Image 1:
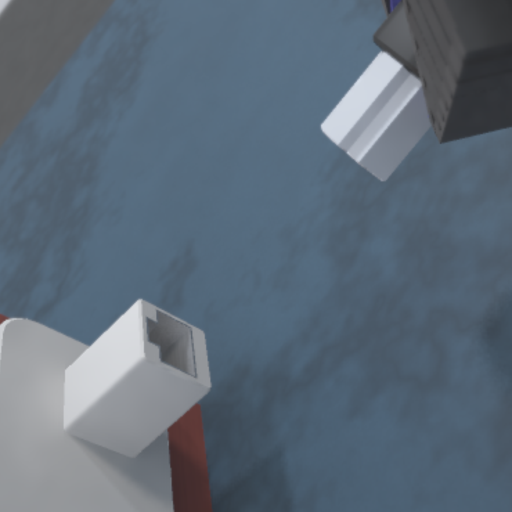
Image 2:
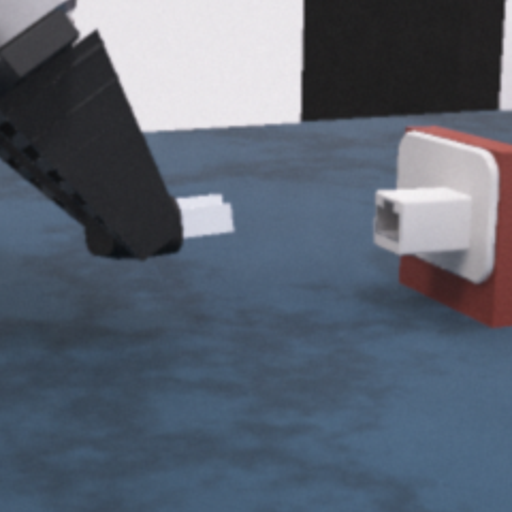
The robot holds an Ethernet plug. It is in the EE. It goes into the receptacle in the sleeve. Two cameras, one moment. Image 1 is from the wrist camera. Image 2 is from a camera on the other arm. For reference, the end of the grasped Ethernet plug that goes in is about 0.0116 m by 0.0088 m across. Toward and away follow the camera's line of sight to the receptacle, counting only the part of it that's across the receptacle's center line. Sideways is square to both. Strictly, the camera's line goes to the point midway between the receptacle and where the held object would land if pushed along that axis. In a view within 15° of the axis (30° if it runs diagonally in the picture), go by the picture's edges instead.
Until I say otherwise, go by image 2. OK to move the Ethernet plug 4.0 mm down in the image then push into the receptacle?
No. Swing the Ethernet plug's back end 3° up in the image and 14° away from the camera, pivoting on its tip. Turn it 12° clockwise, as seen from its back end. Then make that move, and guide it straight in.
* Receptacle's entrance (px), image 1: (176, 343)
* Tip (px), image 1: (351, 154)
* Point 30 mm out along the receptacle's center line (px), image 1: (298, 231)
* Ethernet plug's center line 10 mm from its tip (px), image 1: (393, 103)
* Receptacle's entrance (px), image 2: (387, 223)
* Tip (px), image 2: (218, 217)
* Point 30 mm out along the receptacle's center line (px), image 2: (280, 230)
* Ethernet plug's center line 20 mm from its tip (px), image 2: (145, 226)
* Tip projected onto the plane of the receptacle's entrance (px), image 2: (387, 207)
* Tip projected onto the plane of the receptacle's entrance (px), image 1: (156, 336)
